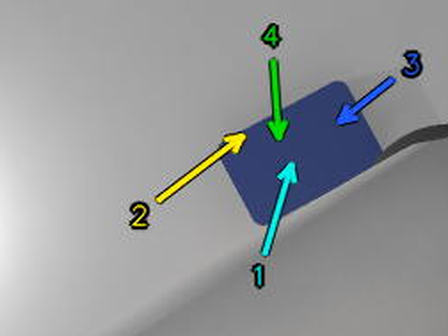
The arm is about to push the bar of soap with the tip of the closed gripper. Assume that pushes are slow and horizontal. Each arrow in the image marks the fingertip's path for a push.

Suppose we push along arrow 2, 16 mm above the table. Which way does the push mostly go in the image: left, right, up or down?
right

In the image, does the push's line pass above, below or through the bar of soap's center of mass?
Above it

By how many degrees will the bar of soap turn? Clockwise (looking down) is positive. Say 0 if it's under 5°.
14
